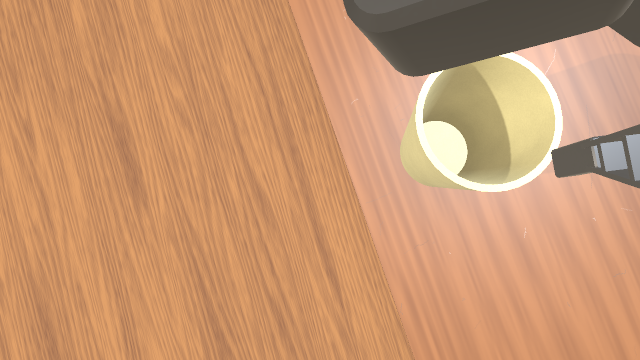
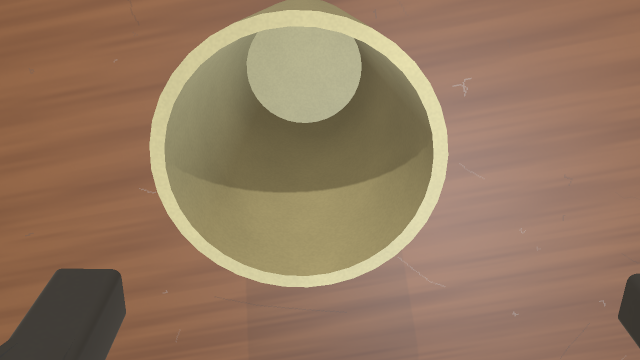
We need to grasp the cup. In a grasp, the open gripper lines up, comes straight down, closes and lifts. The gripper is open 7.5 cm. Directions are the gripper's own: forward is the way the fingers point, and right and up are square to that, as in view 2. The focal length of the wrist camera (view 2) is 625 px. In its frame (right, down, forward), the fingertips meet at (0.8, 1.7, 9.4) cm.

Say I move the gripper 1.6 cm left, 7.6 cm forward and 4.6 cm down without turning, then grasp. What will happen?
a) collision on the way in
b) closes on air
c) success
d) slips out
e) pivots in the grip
b

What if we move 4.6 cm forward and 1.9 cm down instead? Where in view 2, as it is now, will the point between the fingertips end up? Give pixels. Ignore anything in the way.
(352, 250)

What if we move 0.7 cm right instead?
(418, 295)
